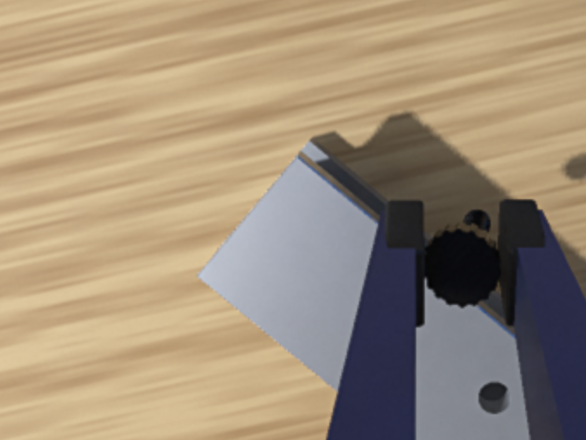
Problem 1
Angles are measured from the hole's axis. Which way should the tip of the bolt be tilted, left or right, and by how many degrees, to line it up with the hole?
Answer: Left, 10 degrees
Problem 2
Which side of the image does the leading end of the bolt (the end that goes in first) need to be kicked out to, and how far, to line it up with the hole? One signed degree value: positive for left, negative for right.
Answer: 10°
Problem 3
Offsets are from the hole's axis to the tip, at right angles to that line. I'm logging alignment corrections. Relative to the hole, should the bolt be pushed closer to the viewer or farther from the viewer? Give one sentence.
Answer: It should be pushed farther from the viewer.
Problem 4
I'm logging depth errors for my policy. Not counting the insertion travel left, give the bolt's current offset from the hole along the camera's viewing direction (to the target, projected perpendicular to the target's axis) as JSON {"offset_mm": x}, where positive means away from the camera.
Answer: {"offset_mm": -39.1}
